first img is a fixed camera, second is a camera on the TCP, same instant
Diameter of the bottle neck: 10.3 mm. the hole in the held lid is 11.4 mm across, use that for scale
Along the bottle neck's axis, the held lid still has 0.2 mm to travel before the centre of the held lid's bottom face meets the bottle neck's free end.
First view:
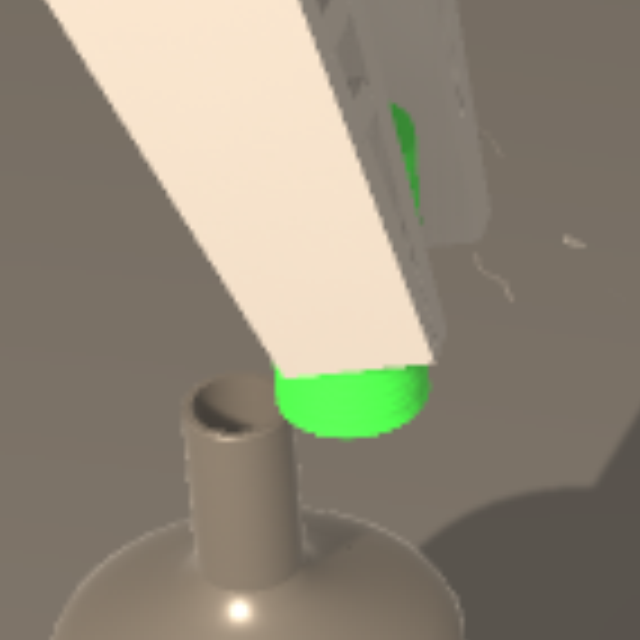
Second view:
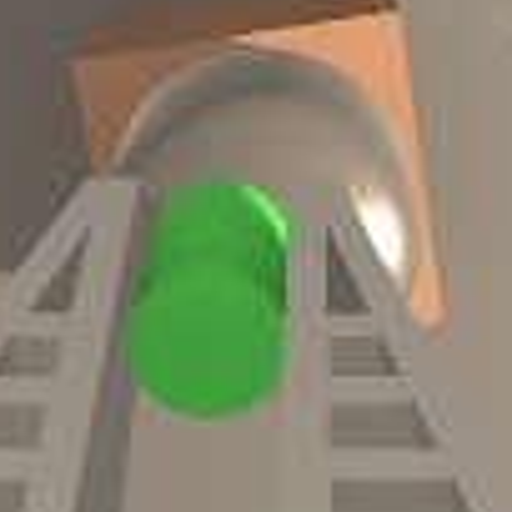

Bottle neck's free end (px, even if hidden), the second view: (251, 337)
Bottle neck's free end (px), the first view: (237, 403)
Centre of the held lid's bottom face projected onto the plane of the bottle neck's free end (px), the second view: (220, 244)
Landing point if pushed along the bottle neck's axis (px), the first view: (353, 394)
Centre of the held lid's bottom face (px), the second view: (220, 244)

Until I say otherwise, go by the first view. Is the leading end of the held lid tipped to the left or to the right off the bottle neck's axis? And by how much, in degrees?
0°
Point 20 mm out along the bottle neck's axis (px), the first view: (222, 229)
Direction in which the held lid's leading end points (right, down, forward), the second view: [-0.01, -0.26, 0.97]
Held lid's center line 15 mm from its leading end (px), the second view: (214, 291)
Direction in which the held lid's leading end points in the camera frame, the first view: [-0.04, 0.81, 0.58]
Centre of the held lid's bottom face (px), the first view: (353, 393)
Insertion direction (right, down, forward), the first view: [-0.04, 0.81, 0.58]
